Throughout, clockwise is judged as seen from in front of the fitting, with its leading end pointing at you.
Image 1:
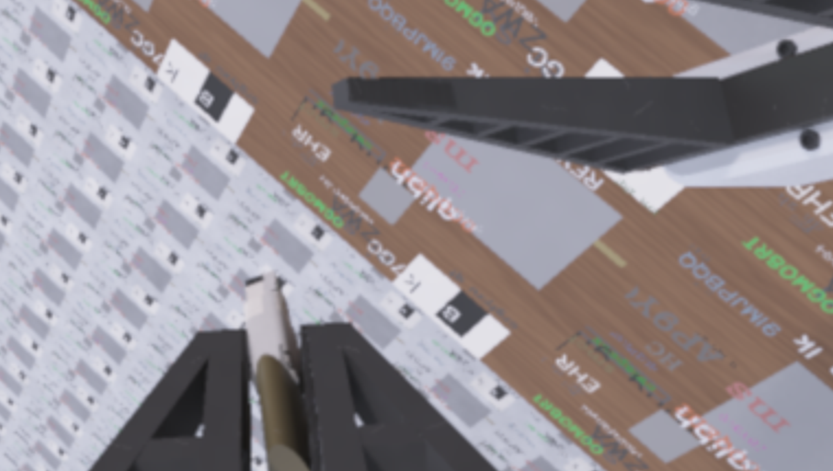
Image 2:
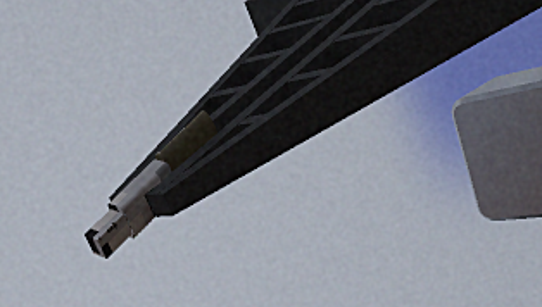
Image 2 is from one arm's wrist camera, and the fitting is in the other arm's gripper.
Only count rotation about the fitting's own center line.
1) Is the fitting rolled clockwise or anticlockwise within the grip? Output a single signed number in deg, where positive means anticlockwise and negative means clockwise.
-17

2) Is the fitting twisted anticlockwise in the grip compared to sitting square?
no
